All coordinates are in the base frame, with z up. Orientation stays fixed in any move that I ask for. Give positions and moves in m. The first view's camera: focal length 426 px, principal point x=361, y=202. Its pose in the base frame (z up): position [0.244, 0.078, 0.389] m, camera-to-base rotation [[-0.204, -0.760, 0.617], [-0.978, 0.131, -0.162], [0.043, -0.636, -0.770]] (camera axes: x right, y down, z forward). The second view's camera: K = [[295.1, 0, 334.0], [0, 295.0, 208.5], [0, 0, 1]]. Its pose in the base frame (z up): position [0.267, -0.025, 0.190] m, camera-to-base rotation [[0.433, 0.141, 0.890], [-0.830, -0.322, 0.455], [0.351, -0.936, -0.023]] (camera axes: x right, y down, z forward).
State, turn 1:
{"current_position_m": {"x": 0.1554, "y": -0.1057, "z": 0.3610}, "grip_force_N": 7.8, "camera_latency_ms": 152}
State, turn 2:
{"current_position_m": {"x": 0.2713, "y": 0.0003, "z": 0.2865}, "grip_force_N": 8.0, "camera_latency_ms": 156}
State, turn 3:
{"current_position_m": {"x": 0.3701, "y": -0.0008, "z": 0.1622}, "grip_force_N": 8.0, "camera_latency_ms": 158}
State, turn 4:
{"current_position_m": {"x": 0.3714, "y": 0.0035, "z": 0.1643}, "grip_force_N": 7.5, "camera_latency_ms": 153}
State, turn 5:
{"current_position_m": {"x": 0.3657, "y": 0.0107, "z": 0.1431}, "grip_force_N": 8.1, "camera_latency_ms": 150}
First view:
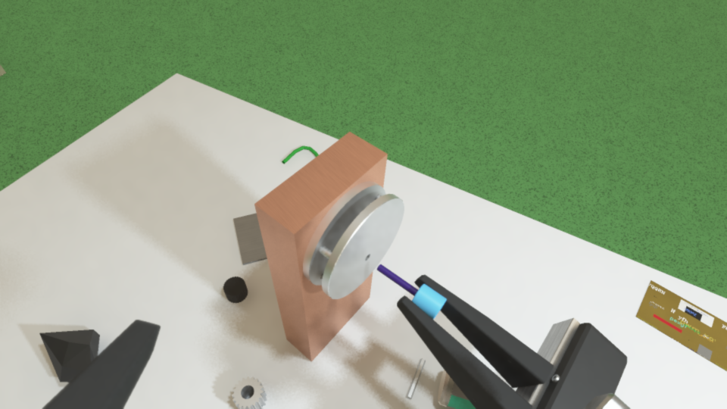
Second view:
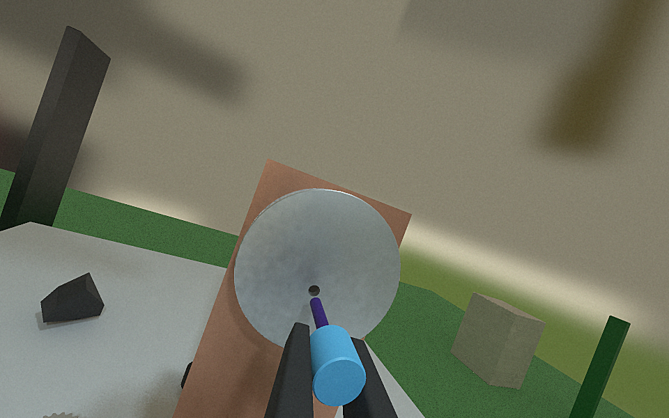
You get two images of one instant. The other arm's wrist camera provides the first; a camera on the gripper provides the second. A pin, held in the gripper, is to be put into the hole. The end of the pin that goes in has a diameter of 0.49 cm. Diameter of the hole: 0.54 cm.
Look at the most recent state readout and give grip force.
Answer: 8.1 N
